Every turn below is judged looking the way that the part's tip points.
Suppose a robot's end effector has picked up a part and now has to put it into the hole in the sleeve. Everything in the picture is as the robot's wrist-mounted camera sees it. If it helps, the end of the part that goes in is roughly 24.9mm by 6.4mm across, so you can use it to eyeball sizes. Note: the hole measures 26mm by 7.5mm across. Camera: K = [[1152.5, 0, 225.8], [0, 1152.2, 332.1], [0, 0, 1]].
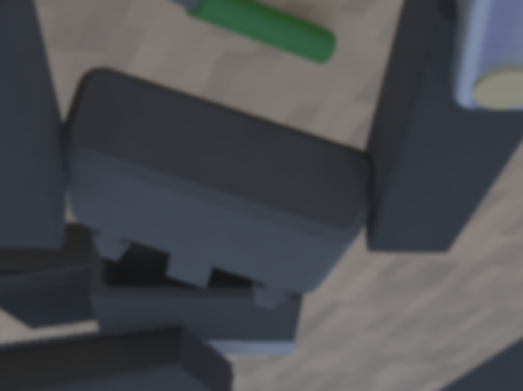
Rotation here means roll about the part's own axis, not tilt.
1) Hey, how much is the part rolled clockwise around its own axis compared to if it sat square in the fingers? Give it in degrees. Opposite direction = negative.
+16

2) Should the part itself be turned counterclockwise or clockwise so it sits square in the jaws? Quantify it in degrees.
counterclockwise, 16°
